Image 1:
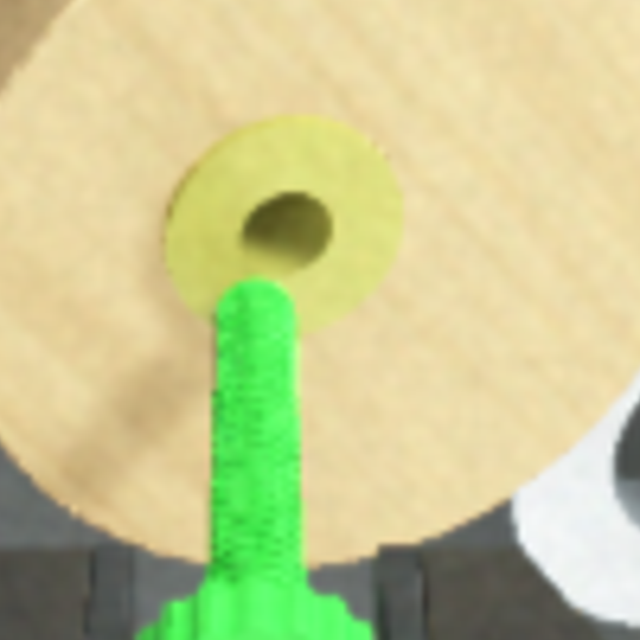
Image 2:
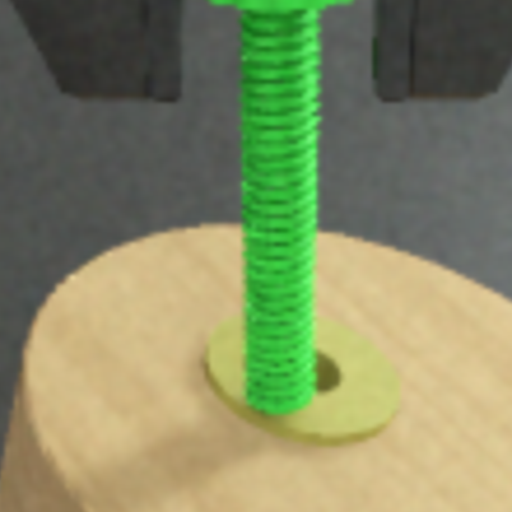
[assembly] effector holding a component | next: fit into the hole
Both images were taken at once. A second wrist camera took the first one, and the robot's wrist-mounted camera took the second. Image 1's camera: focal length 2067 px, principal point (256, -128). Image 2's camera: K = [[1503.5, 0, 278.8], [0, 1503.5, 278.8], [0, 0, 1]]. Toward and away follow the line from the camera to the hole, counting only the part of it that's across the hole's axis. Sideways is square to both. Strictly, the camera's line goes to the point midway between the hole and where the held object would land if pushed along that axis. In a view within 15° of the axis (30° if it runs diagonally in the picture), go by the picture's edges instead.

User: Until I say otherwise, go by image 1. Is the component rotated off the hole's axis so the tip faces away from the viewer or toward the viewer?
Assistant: away

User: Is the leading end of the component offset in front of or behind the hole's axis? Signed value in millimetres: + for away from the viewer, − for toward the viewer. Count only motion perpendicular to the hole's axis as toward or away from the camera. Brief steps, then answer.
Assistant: Image 1: tip at (255, 312), hole at (286, 233)
Image 2: tip at (279, 395), hole at (304, 368)
Let g be the gap along the axis, d the offset away from image 1's camera, and s the offset to the right in image 1
s ≈ -4.4 mm
In image 1 it looks 3.9 mm out along the axis: 0.56 g + 0.83 d + 0.02 s = 3.9
In image 2 it looks -2.8 mm out along the axis: 0.82 g - 0.48 d + 0.31 s = -2.8
Solving: g = 0.8 mm, d = 4.3 mm
So: 4.3
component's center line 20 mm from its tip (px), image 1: (255, 486)
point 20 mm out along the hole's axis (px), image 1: (368, 396)
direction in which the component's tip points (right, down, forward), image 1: [0.00, -0.35, 0.94]
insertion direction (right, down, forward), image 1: [-0.24, -0.35, 0.90]
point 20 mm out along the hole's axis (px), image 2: (366, 175)
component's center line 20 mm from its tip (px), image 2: (279, 187)
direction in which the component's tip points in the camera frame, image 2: [0.00, 0.85, 0.53]
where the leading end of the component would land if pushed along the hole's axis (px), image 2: (276, 402)
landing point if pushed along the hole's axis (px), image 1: (253, 306)
